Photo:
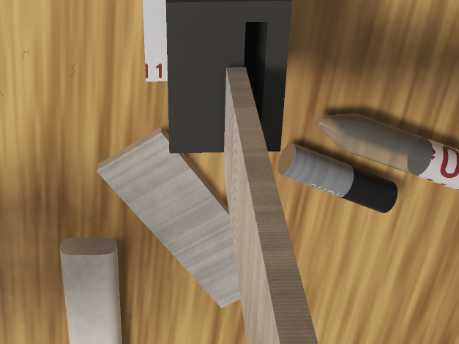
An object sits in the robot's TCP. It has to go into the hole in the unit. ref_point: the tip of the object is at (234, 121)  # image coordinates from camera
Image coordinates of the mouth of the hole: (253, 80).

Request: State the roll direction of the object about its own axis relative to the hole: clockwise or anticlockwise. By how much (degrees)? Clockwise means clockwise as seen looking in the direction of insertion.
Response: 0°

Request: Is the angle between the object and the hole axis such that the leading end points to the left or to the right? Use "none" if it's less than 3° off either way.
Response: none

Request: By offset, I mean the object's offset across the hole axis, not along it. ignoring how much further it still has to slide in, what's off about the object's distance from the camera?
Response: it's too far
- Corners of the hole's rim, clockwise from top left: (245, 22), (267, 21), (261, 133), (241, 133)
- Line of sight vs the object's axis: 32°
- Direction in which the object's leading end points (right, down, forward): [-0.01, -0.45, 0.89]
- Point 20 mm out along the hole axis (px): (264, 118)
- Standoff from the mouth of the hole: 1 mm
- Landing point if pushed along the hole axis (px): (233, 118)
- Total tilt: 0°
